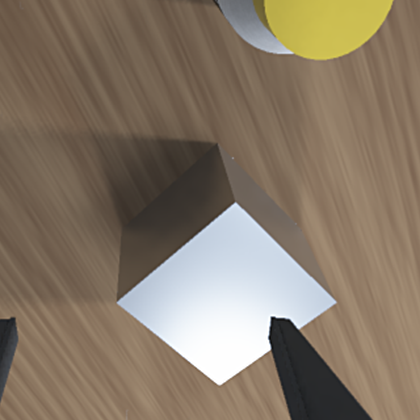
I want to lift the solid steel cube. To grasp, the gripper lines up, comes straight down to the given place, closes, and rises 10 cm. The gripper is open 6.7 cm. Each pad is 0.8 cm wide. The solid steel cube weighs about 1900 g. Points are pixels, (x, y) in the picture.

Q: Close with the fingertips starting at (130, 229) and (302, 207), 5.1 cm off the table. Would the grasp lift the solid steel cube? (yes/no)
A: no
